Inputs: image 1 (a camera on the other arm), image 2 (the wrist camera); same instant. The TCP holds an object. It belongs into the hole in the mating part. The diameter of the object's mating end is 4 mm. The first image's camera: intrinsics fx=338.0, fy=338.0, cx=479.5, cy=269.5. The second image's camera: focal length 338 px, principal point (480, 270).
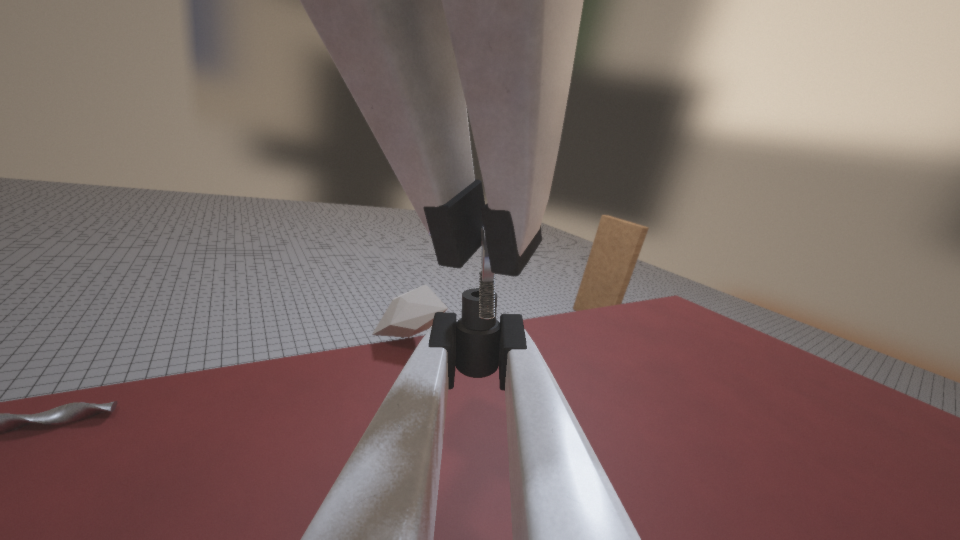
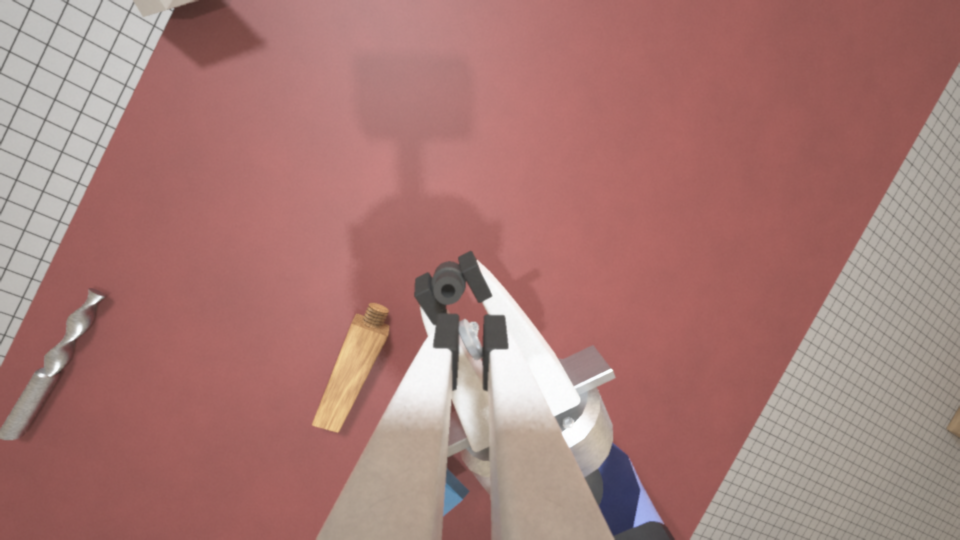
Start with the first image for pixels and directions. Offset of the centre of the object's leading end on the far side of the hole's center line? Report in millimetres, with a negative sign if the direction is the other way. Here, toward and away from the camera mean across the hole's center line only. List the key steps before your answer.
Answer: The first image: tip at (487, 317), hole at (479, 294)
The second image: tip at (473, 326), hole at (448, 290)
Let g be the gap along the axis, d the offset away from the first image's camera, and s the offset to the right in the first image
s ≈ 2.2 mm
In the first image it looks -5.4 mm out along the axis: 0.93 g + 0.36 d = -5.4
In the second image it looks 11.9 mm out along the axis: 0.26 g - 0.82 d - 0.52 s = 11.9
Solving: g = 0.3 mm, d = -15.8 mm
Answer: -15.8
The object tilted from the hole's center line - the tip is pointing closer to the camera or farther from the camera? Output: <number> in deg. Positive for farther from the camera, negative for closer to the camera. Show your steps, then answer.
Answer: If it were straight, the object would be seen about 65° from end-on
It's seen about 73° from end-on
Its tail end leans 73 - 65 = 8° farther from the camera, so its tip points closer to the camera
Answer: -8
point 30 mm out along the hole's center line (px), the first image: (484, 187)
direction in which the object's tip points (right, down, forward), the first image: [0.00, 0.99, 0.16]
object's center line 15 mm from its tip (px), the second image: (470, 339)
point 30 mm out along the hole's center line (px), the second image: (444, 319)
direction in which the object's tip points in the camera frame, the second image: [0.03, -0.09, 1.00]
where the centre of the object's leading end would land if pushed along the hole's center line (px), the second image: (473, 326)
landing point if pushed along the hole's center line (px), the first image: (486, 318)
